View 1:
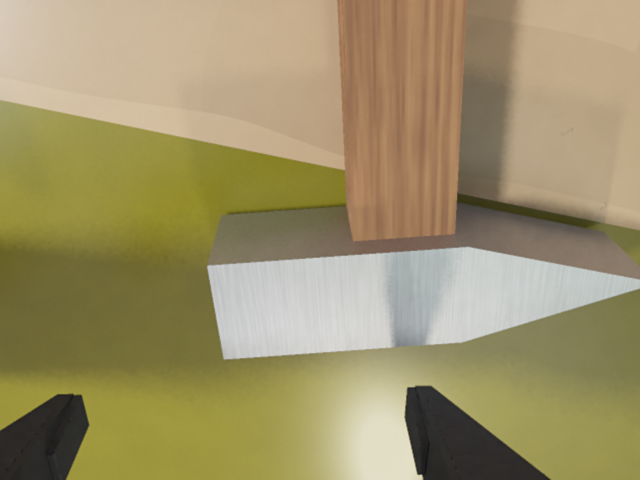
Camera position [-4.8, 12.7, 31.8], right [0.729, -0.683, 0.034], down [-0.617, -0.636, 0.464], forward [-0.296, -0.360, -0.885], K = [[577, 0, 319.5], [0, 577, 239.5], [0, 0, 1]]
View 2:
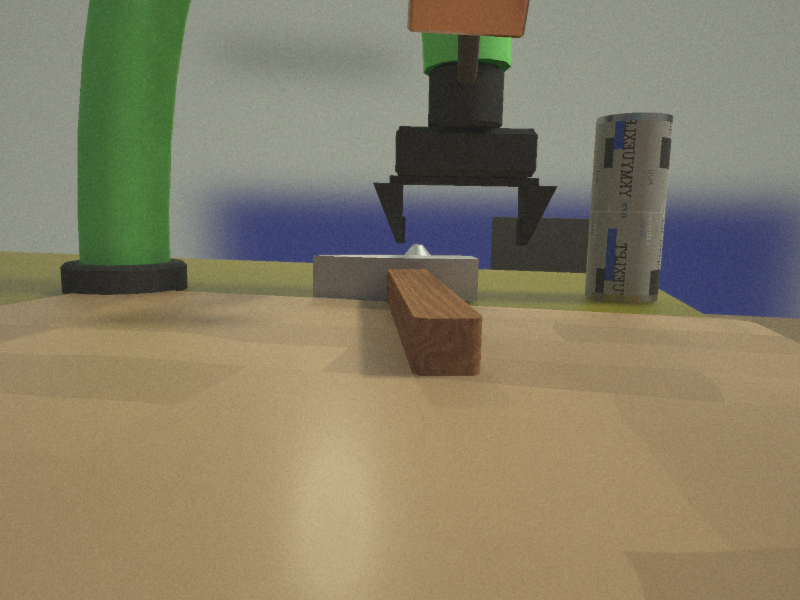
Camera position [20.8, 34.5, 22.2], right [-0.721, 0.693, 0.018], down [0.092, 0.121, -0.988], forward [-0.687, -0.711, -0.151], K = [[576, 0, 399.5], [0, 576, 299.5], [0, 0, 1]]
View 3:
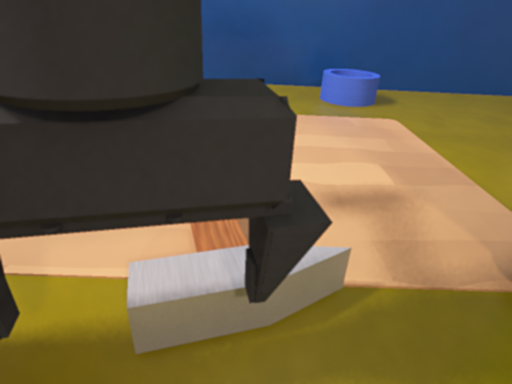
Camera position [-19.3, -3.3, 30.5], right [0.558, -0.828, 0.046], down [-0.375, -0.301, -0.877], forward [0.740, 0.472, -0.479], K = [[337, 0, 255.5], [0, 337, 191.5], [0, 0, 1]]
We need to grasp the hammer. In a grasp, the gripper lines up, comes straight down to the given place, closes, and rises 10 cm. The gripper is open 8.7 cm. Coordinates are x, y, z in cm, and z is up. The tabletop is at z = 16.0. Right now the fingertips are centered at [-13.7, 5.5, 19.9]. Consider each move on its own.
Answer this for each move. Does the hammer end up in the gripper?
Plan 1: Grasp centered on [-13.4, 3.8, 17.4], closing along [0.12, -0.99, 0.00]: No.
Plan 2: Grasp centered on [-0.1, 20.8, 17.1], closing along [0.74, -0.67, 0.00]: No.
